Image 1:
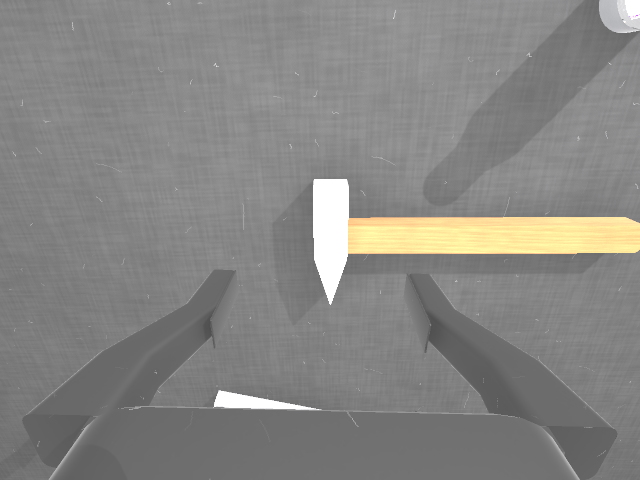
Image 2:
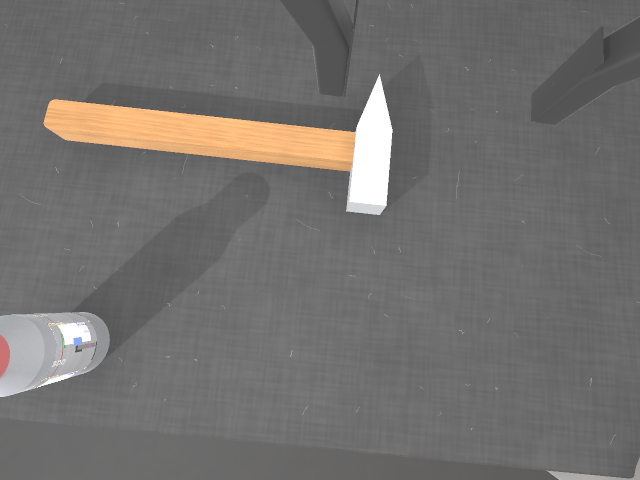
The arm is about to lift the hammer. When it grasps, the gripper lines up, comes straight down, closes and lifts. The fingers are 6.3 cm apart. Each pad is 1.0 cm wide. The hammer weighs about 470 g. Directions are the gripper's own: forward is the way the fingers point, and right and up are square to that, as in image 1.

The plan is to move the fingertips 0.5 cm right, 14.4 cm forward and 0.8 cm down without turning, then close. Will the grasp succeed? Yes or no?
Yes

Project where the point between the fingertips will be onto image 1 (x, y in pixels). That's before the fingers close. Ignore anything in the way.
[329, 195]

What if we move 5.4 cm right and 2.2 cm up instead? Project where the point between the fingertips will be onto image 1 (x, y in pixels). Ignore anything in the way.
[476, 233]

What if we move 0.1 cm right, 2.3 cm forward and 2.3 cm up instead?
[325, 205]

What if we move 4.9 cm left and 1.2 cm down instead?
[195, 306]

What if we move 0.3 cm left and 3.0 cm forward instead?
[315, 249]

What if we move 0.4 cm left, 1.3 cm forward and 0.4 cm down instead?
[310, 275]

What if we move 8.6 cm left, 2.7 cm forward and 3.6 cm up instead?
[112, 168]

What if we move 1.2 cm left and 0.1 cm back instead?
[288, 284]

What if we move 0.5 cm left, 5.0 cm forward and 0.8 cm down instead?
[312, 247]
